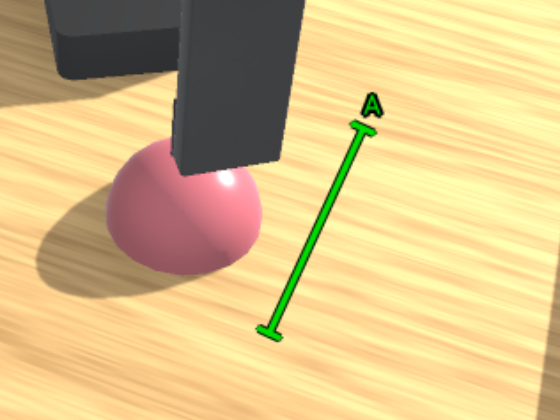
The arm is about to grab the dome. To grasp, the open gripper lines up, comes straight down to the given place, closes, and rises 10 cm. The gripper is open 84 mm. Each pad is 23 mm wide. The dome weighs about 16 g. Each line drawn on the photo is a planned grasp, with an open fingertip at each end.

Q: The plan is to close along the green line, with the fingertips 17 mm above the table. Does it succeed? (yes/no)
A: no
